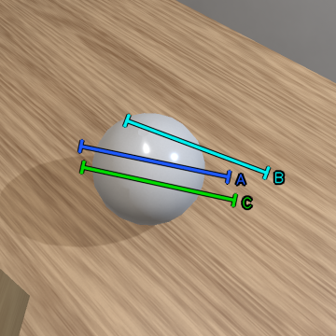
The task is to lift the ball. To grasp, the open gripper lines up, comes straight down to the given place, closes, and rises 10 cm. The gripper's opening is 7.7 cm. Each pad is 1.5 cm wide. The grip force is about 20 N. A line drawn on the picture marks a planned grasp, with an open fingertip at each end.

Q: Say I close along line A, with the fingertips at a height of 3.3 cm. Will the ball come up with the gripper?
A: Yes.
